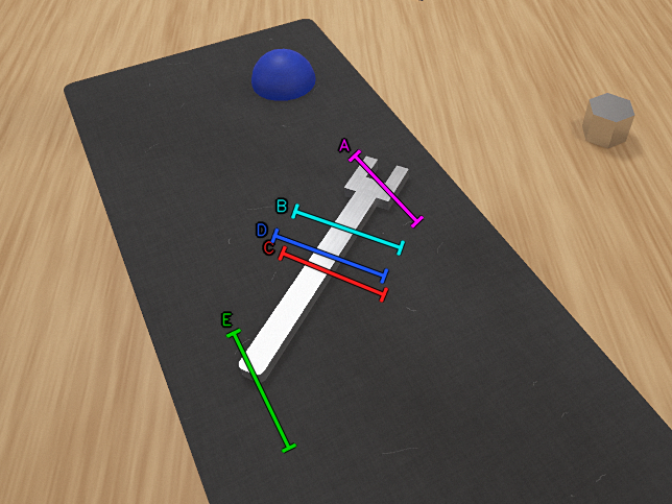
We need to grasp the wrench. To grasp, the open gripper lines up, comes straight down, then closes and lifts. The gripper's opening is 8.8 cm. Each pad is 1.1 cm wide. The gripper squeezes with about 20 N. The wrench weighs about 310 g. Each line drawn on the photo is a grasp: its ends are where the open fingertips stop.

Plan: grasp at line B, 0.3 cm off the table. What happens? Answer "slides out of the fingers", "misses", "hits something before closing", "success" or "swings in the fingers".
success
